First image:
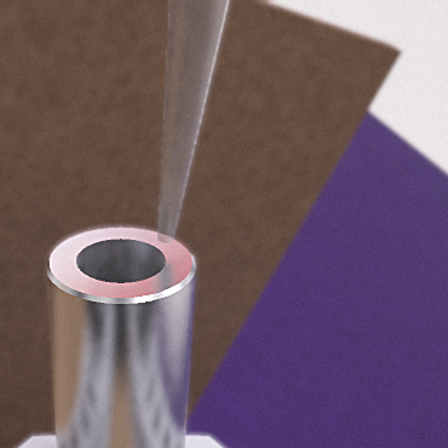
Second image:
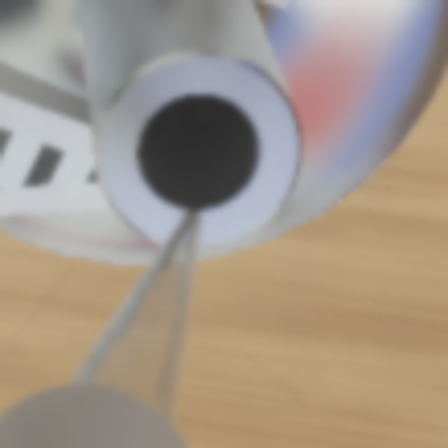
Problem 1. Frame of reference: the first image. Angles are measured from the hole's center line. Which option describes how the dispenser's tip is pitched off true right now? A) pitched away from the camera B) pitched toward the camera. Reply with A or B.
A
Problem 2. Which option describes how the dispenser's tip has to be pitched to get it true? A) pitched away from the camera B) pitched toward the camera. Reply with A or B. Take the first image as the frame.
B
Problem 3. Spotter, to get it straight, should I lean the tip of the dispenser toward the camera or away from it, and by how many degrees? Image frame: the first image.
Toward the camera, 9°
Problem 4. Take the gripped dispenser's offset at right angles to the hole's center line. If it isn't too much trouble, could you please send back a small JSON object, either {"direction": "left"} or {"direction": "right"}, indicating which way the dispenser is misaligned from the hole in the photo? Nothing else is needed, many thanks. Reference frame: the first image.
{"direction": "right"}
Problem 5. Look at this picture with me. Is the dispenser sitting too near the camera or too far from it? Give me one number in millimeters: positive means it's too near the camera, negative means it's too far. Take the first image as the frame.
-1.9 mm
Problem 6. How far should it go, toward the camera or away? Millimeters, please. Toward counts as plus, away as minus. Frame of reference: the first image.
+1.9 mm
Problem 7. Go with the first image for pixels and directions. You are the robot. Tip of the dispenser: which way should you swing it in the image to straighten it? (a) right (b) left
a
